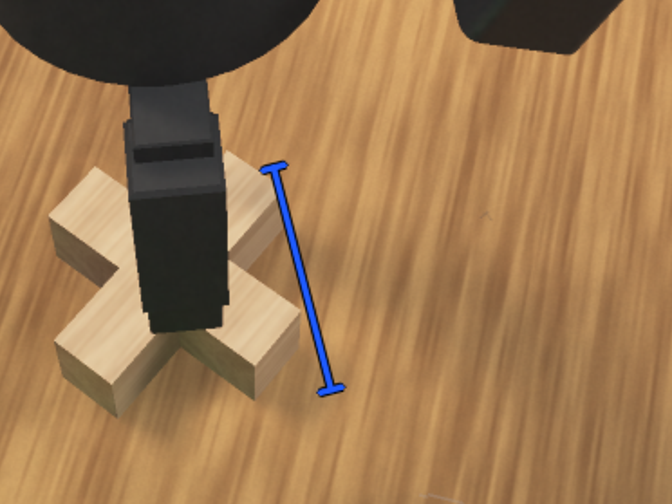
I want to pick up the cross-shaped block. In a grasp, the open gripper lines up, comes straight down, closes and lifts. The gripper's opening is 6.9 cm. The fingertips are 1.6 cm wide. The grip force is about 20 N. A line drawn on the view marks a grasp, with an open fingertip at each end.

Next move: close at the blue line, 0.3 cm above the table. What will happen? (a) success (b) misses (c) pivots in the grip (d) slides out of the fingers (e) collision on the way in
d
